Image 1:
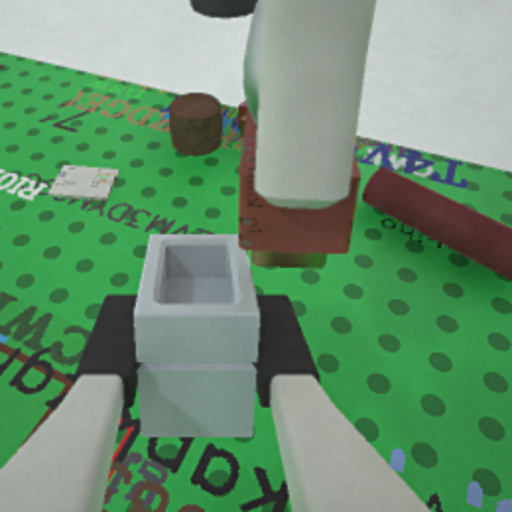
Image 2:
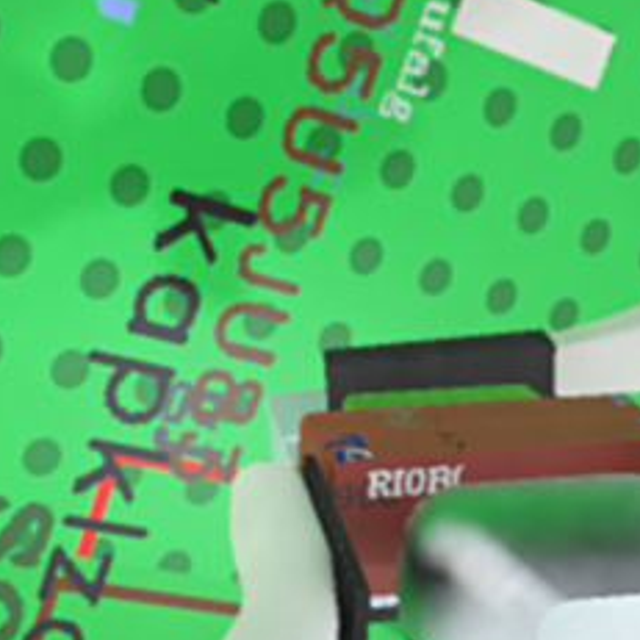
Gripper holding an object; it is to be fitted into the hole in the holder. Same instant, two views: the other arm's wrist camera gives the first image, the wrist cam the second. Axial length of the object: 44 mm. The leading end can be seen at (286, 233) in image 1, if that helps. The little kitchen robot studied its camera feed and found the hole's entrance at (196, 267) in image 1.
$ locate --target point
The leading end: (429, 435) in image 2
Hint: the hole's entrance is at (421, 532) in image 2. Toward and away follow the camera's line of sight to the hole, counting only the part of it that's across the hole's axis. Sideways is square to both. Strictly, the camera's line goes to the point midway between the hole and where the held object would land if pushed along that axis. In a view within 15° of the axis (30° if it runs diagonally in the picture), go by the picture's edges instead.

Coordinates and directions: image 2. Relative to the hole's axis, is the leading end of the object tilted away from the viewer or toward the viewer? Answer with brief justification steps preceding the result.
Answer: If it were straight, the object would be seen about 27° from end-on
It's seen about 33° from end-on
Its tail end leans 33 - 27 = 6° away from the viewer, so its leading end points toward the viewer
So: toward

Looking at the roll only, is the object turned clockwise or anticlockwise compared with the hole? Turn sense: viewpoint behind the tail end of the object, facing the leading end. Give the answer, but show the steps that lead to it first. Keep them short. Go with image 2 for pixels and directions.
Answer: Across its leading end, its midline runs from (342, 441) to (515, 430)
Matched to the hole, that would run from (342, 452) to (515, 419)
So it's rolled about 7° clockwise
So: clockwise

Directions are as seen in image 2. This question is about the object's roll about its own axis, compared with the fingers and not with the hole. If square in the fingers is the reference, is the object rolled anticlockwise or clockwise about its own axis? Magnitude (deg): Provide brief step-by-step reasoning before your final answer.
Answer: Across its leading end, its midline runs from (342, 441) to (515, 430)
Square in the fingers, that would run from (342, 441) to (515, 430)
So it's rolled about 0°
So: 0°

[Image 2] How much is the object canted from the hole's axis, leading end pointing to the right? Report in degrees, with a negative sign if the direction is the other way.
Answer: -6

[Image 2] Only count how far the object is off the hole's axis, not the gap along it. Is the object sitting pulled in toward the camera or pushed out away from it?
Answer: Pulled in toward the camera, 15.6 mm.
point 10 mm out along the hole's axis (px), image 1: (196, 221)
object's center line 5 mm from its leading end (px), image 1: (288, 210)
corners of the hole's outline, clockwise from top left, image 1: (165, 240), (228, 240), (236, 301), (157, 301)
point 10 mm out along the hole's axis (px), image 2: (441, 569)
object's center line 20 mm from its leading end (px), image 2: (503, 512)
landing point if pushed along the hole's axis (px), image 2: (414, 412)
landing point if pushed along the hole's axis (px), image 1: (283, 267)
